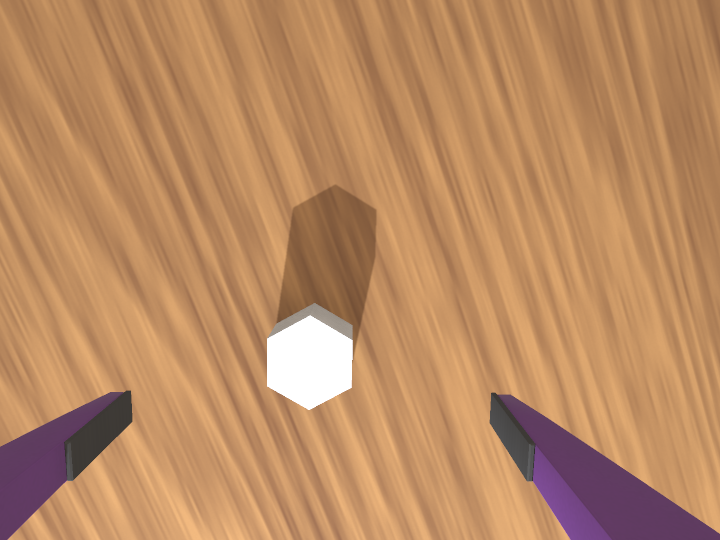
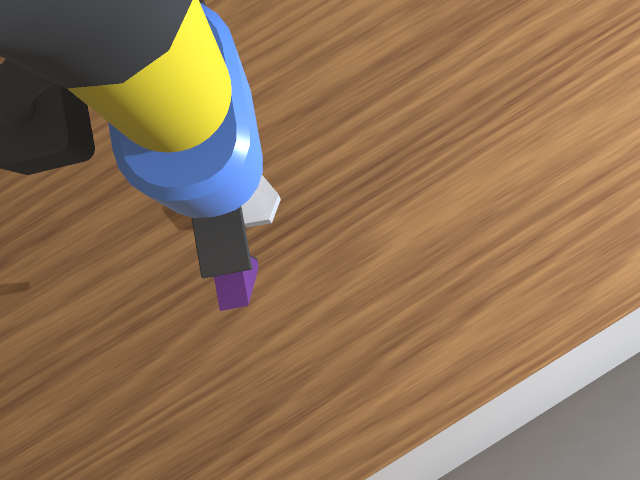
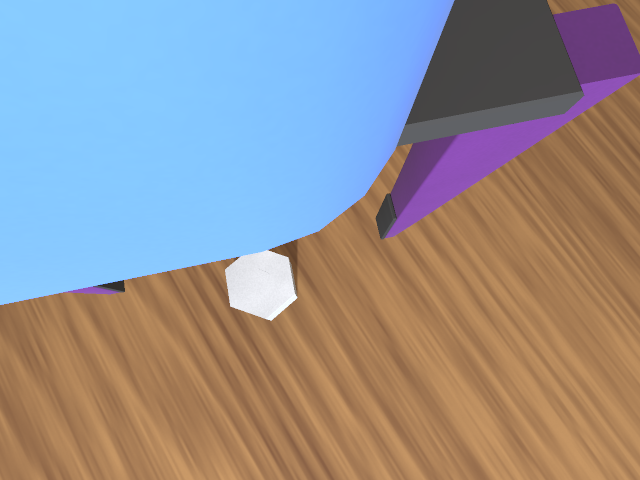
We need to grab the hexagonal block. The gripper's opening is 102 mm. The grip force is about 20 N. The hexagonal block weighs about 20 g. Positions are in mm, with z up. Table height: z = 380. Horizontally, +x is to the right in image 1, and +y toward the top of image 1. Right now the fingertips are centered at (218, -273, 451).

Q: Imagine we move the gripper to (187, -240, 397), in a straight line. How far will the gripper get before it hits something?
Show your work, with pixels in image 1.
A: Path of the gripper's tip: (312, 406) to (242, 267)
Height above the table: 71 mm to 17 mm
Nothing is in the way.
Answer: All the way

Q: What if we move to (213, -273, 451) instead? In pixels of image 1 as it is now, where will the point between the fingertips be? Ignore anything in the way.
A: (297, 406)

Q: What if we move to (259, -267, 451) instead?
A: (458, 384)

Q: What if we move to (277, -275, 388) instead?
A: (465, 347)
